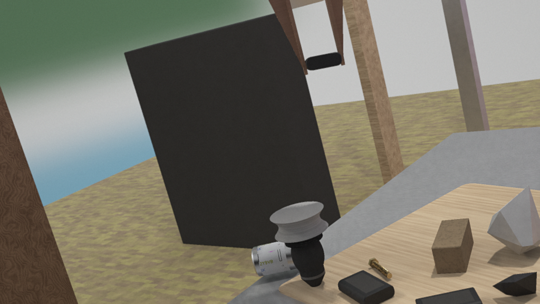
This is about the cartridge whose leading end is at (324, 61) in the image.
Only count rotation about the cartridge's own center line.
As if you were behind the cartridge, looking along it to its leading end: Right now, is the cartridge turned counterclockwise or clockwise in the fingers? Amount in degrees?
4 degrees counterclockwise
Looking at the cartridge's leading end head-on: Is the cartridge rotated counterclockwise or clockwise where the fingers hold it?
clockwise
